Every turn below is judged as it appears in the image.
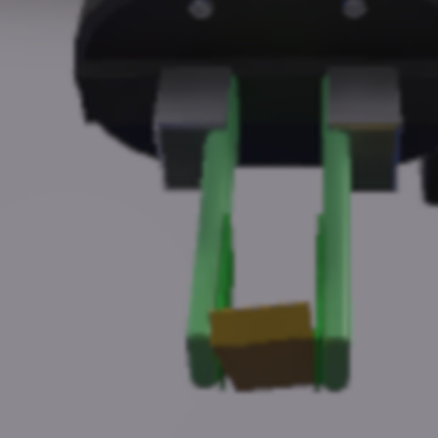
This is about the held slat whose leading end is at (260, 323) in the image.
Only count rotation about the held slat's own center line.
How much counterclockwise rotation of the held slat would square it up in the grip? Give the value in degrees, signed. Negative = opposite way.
-7
